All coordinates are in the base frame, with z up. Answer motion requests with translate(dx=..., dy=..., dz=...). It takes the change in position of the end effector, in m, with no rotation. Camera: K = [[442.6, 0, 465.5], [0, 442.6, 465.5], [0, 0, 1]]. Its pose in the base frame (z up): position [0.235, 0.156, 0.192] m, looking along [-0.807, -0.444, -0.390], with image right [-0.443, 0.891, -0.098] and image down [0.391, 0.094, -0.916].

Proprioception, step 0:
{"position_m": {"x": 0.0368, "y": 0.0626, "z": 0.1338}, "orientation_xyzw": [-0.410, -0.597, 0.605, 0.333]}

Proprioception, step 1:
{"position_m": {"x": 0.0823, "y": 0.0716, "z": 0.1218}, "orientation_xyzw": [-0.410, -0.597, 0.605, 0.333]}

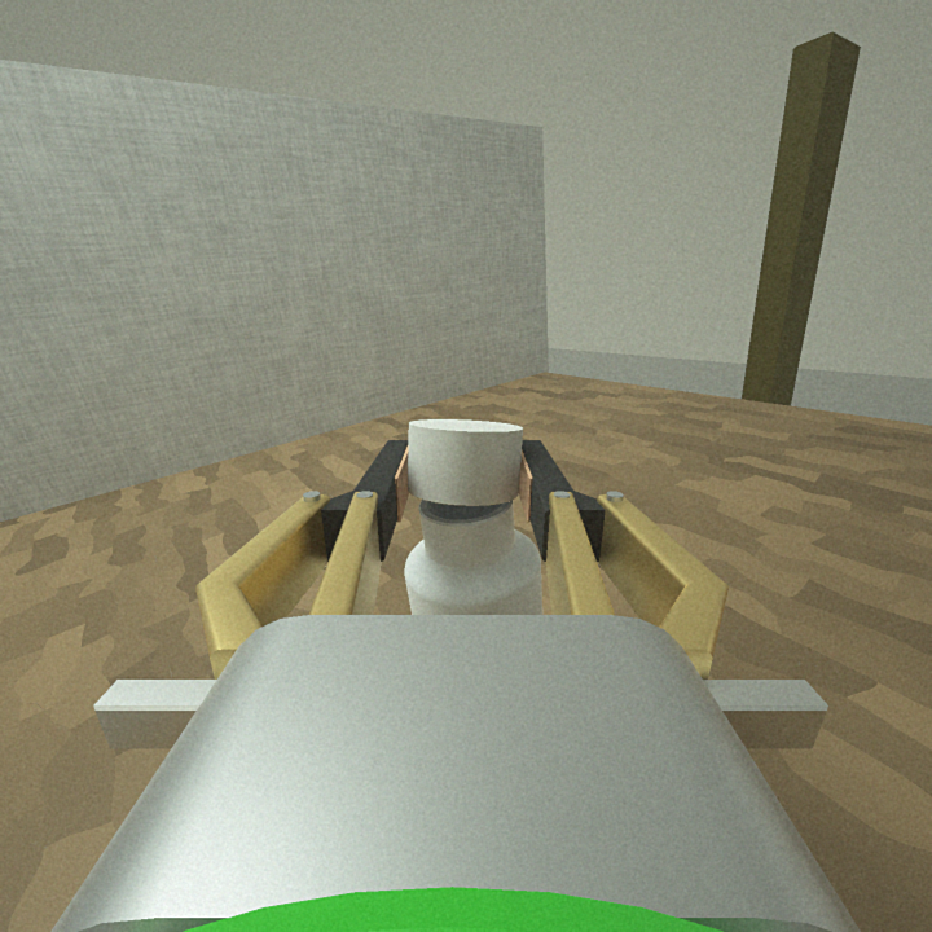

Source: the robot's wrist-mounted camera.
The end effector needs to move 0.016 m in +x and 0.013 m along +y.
translate(dx=0.0160, dy=0.0130, dz=0.0000)
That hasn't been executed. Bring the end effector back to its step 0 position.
translate(dx=-0.0455, dy=-0.0090, dz=0.0120)
